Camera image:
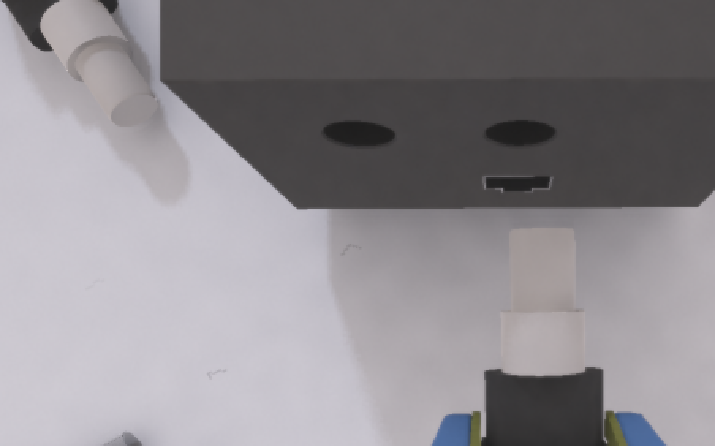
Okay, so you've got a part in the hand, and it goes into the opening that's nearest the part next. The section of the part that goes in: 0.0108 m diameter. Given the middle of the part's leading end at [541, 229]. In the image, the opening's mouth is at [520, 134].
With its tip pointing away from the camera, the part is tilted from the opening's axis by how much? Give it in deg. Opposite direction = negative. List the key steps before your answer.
If it were straight, the part would be seen about 77° from end-on
It's seen about 86° from end-on
Its back end leans 86 - 77 = 9° farther from the camera, so its tip points closer to the camera
Answer: -9
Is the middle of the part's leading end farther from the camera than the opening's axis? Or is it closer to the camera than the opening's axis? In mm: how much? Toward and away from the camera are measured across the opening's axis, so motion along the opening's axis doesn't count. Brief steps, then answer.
Tip at [541, 229], opening at [520, 134]
Gap along the axis ≈ 13.2 mm
Pushed straight in, it lands at [541, 150]
Its miss has a component of 16.2 px farther from the camera
Scale that way ≈ 2.23 px/mm
Offset = 16.2 / 2.23 = 7.3 mm
Answer: Farther, 7.3 mm
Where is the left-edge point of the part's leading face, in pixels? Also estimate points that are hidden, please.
[511, 230]
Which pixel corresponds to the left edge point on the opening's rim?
[485, 135]
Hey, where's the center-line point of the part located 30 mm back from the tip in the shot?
[544, 408]
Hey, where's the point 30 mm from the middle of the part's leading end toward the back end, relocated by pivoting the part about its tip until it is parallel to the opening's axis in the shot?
[543, 411]
